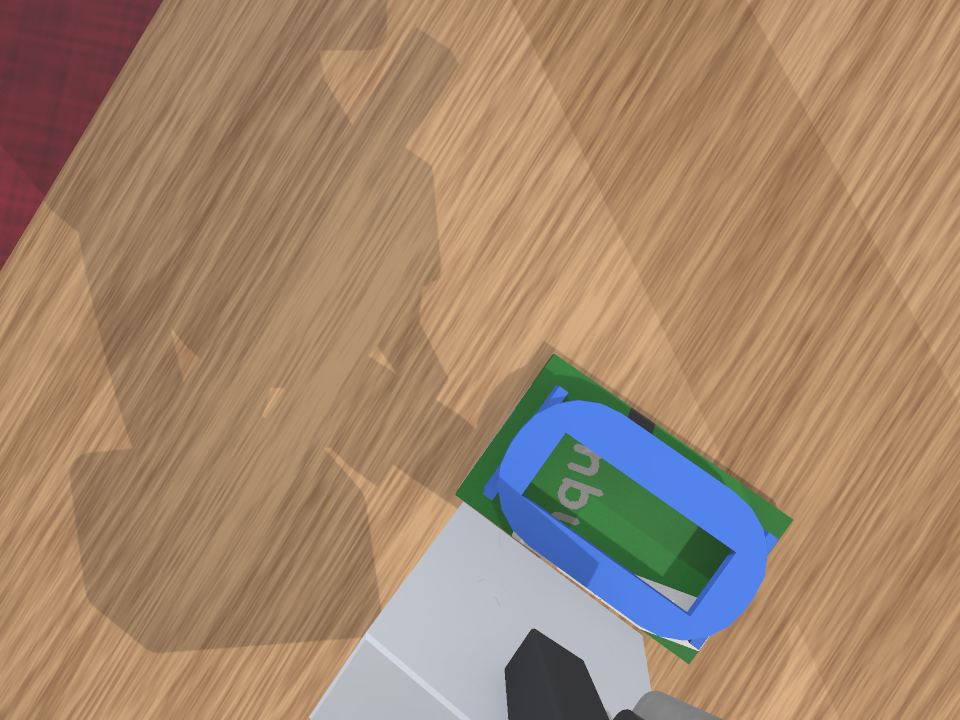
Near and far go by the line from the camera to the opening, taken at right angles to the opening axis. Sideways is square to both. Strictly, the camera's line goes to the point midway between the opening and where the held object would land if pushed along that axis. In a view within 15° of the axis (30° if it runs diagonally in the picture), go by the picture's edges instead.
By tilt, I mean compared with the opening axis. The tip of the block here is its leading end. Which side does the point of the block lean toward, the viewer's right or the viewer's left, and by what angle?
The viewer's right, 11.2°
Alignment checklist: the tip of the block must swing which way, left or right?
left
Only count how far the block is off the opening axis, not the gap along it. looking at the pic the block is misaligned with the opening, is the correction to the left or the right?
to the right
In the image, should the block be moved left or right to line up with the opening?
Right
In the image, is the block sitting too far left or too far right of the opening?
Left
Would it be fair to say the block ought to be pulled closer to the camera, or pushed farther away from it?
pulled
